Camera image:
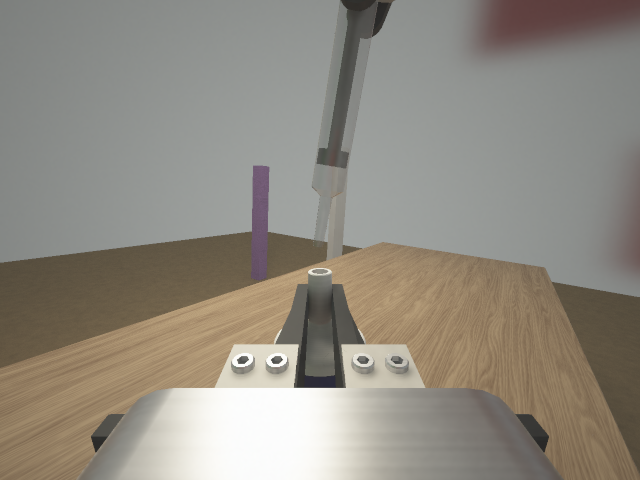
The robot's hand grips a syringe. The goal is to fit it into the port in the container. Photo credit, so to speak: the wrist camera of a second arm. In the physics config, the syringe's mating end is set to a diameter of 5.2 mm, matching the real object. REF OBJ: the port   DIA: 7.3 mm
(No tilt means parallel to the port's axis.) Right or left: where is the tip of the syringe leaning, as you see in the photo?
left
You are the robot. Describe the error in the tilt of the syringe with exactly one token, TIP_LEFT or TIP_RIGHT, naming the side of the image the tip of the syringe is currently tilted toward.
TIP_LEFT
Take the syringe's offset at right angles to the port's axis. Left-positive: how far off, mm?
0.8 mm
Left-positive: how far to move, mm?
-0.8 mm
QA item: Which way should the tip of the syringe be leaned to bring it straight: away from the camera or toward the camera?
The tip should be leaned 3° toward the camera.
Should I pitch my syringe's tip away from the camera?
No.
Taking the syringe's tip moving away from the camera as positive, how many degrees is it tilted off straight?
3°
